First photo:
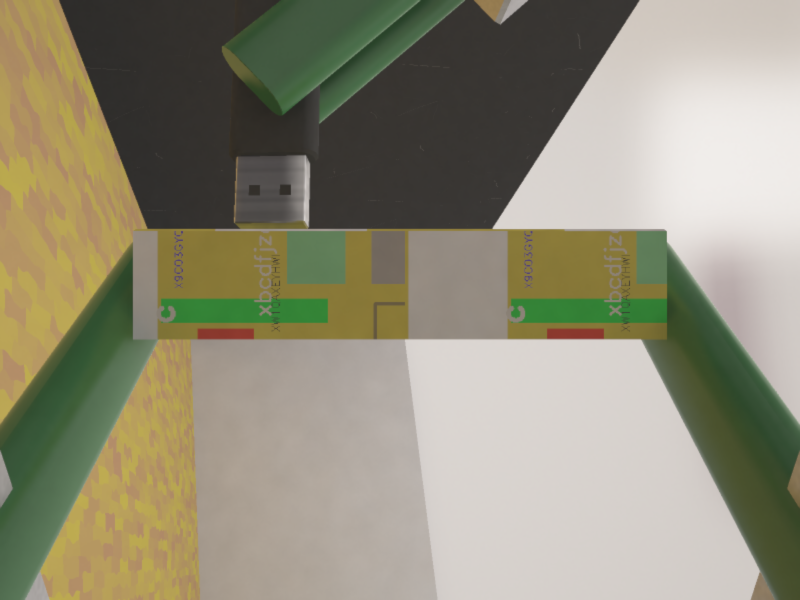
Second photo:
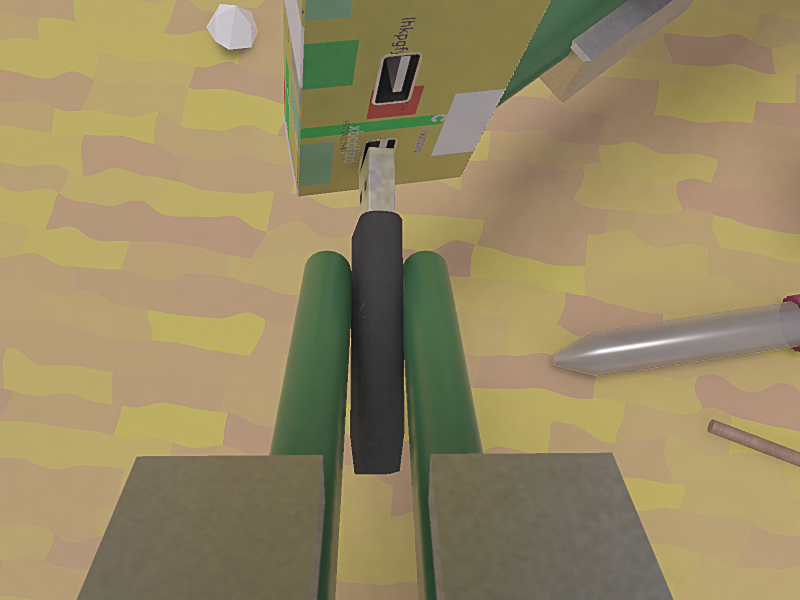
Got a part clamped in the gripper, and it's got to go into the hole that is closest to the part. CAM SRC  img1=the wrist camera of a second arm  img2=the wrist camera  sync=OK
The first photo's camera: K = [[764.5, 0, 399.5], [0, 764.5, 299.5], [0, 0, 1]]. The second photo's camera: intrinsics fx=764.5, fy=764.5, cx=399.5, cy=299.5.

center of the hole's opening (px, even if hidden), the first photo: [255, 239]
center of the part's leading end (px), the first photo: [271, 226]
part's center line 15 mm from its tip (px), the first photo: [274, 143]
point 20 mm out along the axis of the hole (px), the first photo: [255, 121]
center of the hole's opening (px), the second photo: [377, 157]
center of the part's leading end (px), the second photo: [376, 162]
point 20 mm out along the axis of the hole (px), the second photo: [397, 261]
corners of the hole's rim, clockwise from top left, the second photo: [366, 142], [396, 138], [387, 170], [359, 173]
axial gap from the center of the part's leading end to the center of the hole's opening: 2 mm
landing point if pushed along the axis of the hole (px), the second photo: [373, 150]
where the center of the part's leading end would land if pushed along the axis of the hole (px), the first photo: [271, 239]

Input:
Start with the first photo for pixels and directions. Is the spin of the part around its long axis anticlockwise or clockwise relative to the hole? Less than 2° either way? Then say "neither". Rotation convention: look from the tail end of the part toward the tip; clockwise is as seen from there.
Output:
clockwise

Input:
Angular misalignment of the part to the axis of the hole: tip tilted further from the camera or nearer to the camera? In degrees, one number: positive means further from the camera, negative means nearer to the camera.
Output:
-10

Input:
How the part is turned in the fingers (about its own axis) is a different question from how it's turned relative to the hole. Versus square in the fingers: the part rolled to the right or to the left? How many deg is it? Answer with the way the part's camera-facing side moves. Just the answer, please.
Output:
left, 9°

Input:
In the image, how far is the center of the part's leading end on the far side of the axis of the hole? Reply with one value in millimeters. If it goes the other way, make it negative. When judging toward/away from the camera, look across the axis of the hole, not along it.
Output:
0

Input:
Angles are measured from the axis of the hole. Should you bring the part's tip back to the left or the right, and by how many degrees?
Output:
The right, 2°
